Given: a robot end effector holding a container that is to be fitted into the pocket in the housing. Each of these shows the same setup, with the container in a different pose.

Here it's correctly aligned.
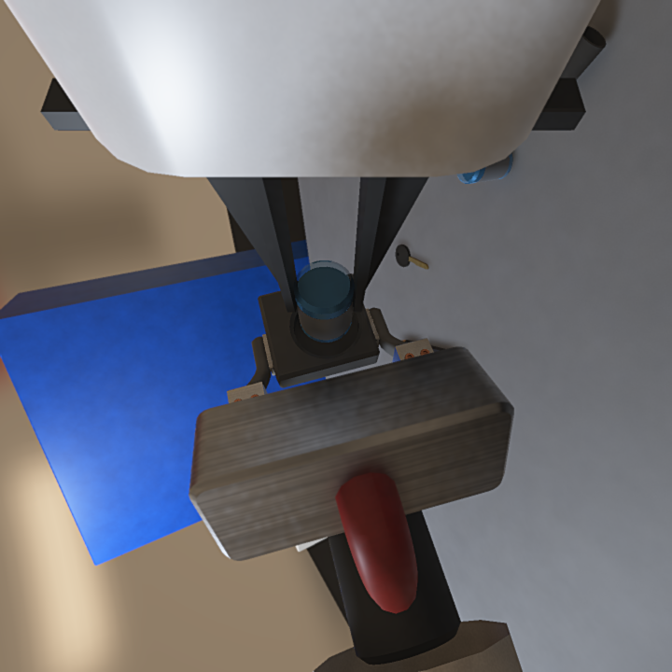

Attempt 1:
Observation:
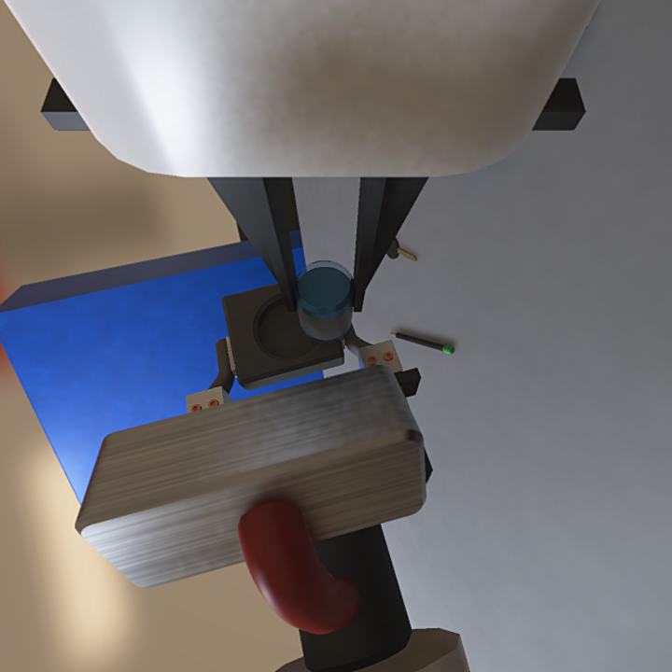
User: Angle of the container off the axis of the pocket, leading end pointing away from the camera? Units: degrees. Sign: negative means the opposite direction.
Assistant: -1
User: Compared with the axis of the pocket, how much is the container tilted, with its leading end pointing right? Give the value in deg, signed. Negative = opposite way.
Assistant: -2

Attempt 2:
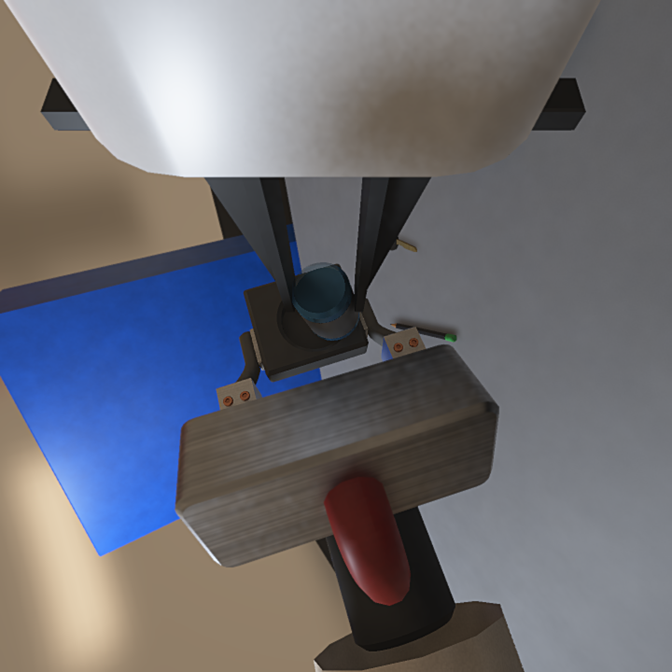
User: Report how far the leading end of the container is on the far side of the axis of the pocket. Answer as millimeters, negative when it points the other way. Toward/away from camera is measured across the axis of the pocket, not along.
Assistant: -2.0
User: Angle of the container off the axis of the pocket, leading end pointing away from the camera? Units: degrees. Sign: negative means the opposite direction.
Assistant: 2
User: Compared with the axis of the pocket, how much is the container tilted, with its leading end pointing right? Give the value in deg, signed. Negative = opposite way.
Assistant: 10

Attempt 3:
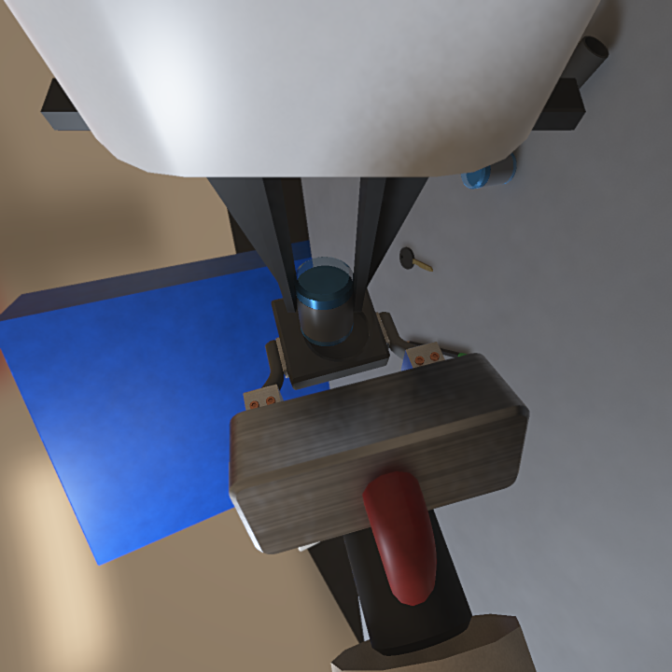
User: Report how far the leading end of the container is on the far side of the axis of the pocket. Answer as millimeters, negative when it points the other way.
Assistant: -4.7
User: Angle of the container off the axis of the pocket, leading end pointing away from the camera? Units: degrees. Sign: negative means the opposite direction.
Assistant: -14
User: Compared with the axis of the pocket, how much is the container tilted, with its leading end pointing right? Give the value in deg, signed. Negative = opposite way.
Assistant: 1

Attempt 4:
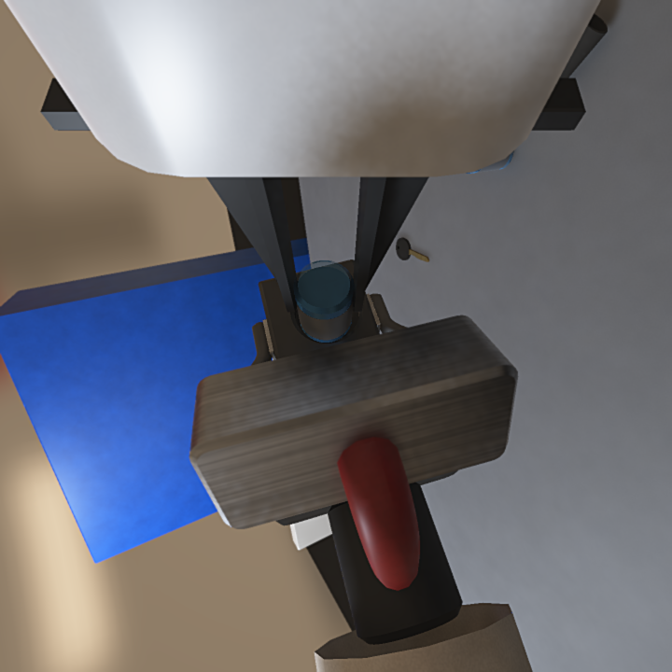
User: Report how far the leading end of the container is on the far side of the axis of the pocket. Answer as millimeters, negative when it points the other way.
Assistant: -6.8
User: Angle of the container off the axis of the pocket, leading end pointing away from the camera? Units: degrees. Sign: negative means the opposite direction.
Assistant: 0
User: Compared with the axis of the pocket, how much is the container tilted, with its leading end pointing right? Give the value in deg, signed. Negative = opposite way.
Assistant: 0
